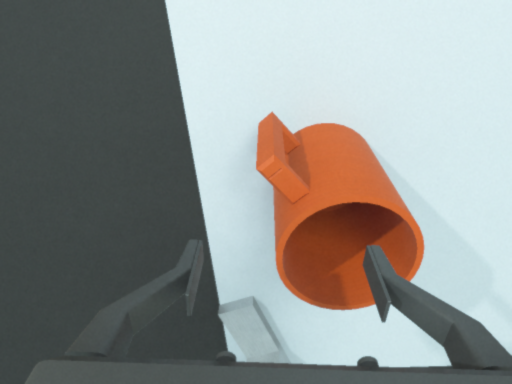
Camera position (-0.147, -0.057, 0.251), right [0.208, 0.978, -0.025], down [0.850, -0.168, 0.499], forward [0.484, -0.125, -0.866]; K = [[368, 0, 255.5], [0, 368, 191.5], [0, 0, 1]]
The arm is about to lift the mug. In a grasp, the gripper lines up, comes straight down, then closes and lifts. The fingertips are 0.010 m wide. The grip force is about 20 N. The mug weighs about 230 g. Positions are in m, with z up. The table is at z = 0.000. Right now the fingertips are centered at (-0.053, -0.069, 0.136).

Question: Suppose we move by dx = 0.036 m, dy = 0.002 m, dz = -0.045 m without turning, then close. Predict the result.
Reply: It's held firmly, and lifts cleanly.
